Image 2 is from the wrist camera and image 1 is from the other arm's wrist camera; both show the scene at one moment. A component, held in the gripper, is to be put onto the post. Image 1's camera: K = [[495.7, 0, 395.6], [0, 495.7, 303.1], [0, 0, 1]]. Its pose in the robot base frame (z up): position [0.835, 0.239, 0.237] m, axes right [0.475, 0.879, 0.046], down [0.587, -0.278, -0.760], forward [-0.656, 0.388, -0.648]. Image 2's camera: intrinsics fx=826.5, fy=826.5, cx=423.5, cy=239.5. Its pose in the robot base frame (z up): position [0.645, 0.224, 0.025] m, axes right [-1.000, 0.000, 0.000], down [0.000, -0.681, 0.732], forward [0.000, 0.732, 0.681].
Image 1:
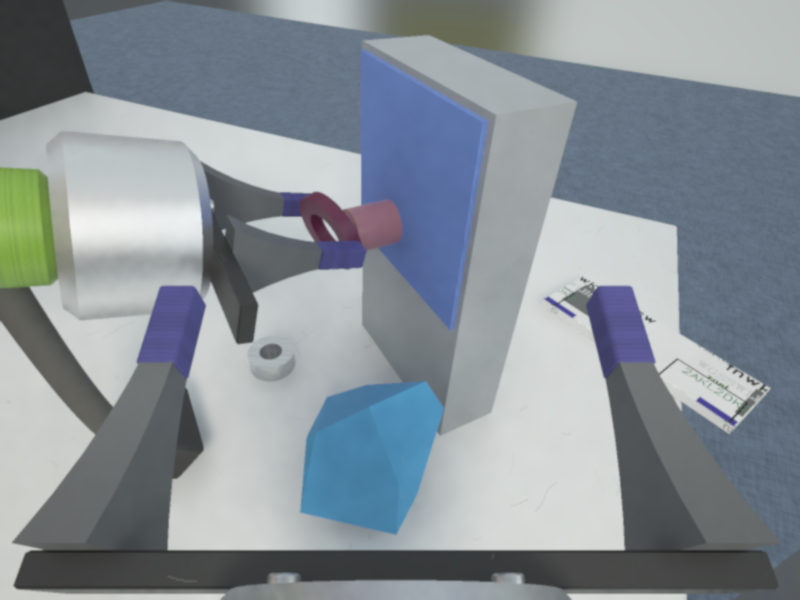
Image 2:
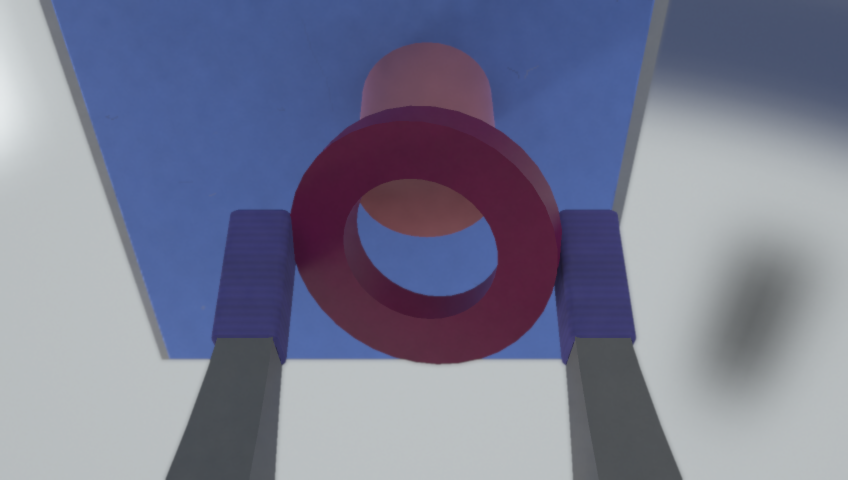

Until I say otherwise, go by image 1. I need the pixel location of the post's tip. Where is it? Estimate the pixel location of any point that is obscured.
x=349, y=231
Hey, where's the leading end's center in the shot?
x=336, y=227
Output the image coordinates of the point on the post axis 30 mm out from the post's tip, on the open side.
x=291, y=245
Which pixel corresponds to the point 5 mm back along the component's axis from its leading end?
x=328, y=233
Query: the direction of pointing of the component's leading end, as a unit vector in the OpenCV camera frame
[0.73, -0.59, 0.36]
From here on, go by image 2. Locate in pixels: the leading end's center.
x=429, y=231
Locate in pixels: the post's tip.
x=427, y=183
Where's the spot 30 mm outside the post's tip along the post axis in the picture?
x=427, y=332
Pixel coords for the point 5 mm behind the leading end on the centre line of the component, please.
x=421, y=246
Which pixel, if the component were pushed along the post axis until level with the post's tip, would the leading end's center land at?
x=429, y=202
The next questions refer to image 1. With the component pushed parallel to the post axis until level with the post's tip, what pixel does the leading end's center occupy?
x=349, y=224
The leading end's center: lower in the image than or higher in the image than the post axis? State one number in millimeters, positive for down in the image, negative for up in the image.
-3.3
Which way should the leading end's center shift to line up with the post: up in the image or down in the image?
down
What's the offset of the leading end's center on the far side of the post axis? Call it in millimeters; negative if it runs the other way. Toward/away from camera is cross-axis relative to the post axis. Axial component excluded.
-1.8
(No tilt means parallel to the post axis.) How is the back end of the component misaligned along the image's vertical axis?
Tilted down
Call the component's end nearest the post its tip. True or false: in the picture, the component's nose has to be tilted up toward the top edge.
False
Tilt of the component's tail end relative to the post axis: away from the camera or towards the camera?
towards
